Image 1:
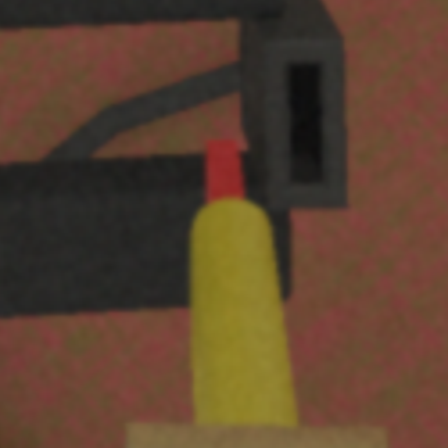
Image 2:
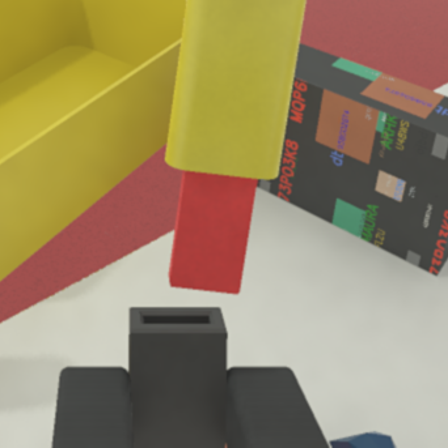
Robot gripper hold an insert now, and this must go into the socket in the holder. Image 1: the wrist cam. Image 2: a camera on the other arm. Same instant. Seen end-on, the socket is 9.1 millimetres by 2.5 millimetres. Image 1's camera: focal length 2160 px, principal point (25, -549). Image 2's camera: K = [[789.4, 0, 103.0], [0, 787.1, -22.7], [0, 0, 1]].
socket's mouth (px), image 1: (306, 126)
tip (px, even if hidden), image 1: (221, 195)
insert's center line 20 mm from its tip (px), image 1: (234, 331)
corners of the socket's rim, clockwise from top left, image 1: (289, 66), (321, 65), (324, 186), (291, 186)
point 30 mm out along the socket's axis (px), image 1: (363, 261)
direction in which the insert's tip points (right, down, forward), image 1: [0.05, -0.09, 1.00]
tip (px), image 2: (203, 286)
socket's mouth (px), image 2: (176, 317)
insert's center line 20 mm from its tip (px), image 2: (225, 135)
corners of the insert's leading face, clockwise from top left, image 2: (169, 278), (235, 285), (237, 294), (170, 287)
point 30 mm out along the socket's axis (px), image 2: (179, 102)
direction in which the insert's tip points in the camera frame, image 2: [-0.12, 0.98, 0.16]
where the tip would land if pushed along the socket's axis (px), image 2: (202, 348)
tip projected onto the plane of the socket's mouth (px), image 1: (213, 161)

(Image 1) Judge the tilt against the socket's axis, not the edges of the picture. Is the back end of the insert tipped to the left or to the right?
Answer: left

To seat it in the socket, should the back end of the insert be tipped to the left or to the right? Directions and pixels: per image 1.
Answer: right

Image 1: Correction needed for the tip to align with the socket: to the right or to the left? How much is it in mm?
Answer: 7.6 mm right

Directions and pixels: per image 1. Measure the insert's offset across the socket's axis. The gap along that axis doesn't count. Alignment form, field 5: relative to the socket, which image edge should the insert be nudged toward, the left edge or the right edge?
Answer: Right edge

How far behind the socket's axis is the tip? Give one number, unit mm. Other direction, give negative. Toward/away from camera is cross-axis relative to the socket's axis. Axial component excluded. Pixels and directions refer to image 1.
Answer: +0.3

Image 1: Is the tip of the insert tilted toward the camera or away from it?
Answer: toward

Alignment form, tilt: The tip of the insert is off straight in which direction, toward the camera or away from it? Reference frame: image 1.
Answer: The tip is off straight by 6° toward the camera.

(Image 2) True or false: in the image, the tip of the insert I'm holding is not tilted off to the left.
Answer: False
